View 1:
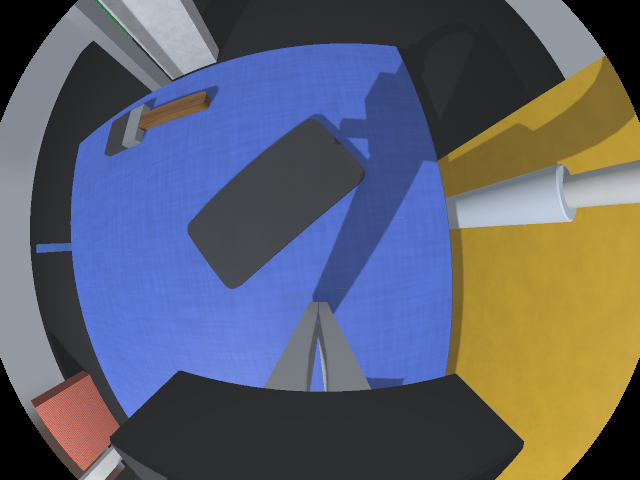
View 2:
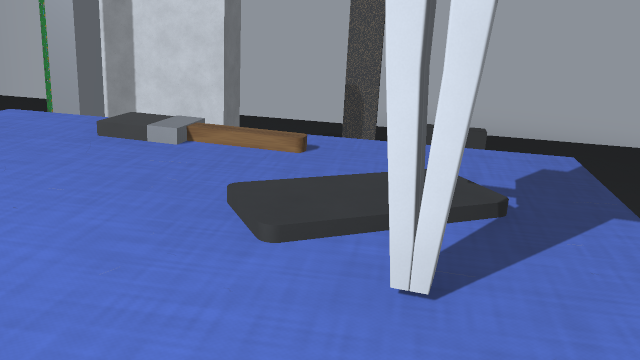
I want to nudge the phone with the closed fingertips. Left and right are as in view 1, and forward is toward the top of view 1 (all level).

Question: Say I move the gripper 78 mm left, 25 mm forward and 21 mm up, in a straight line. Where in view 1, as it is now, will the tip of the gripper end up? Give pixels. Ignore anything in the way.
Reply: (216, 288)

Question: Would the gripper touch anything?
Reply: No

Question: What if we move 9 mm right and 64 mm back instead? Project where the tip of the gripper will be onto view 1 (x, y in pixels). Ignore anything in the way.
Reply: (328, 376)
